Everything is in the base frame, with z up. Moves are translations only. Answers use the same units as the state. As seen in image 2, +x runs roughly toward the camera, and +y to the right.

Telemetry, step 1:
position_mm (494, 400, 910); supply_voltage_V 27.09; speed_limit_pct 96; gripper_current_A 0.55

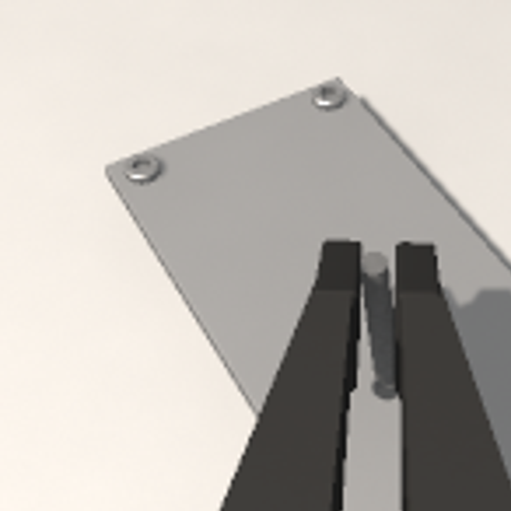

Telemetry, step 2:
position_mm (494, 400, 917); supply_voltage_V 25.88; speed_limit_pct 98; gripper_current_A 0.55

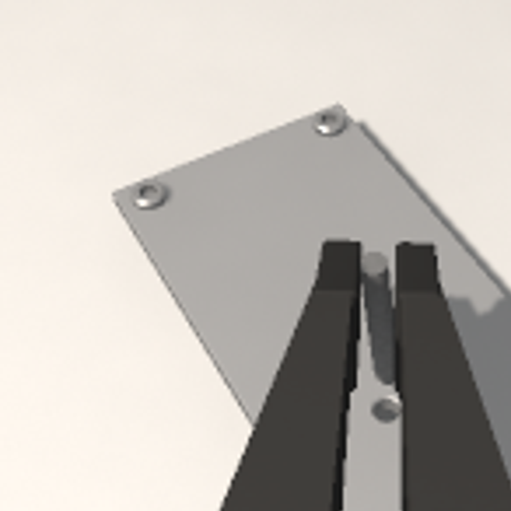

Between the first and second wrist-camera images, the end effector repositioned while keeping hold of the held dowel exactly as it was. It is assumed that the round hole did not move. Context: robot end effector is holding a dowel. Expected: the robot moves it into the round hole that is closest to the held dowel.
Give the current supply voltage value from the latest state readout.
25.88 V
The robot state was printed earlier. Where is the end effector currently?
(494, 400, 917)
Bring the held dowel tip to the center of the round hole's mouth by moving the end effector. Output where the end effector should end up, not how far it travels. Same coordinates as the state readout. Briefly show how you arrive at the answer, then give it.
Now at (494, 400, 917)
Move by (1, 0, -7)
x: 494 + 1 = 495
y: 400 + 0 = 400
z: 917 - 7 = 910
Answer: (495, 400, 910)
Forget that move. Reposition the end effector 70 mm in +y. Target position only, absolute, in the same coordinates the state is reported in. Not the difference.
(494, 470, 917)
